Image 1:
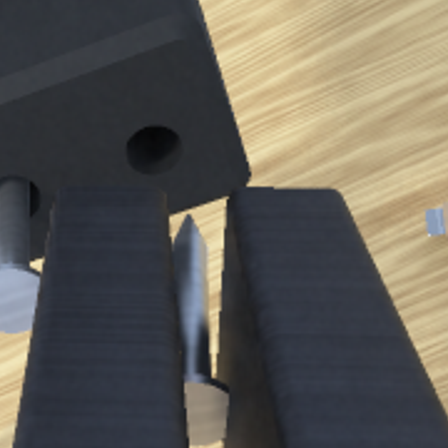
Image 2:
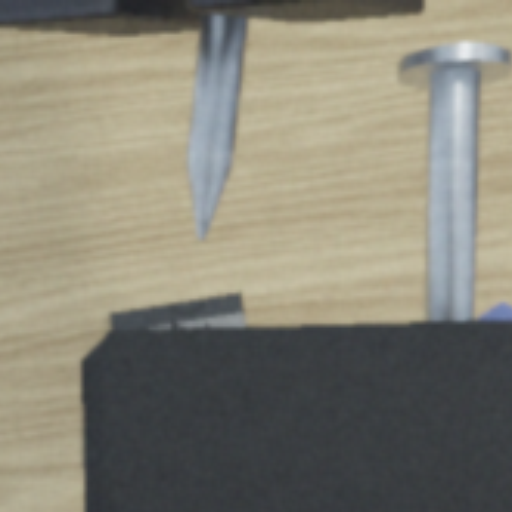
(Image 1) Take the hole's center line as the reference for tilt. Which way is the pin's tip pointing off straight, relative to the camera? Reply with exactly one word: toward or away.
toward
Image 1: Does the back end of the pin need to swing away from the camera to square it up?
No
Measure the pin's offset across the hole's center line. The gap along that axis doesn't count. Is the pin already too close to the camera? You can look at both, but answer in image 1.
No
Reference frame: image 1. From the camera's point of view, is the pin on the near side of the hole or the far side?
The far side.
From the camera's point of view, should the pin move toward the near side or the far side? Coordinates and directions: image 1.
Toward the near side.
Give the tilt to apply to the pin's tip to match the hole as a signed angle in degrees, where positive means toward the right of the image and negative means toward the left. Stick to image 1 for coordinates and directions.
-6°
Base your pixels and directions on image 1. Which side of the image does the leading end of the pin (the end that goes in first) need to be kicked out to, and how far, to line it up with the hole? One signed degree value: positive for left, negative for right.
6°
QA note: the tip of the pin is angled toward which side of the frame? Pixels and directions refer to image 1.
Right
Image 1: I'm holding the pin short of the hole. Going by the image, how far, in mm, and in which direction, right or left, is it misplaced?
2 mm, right
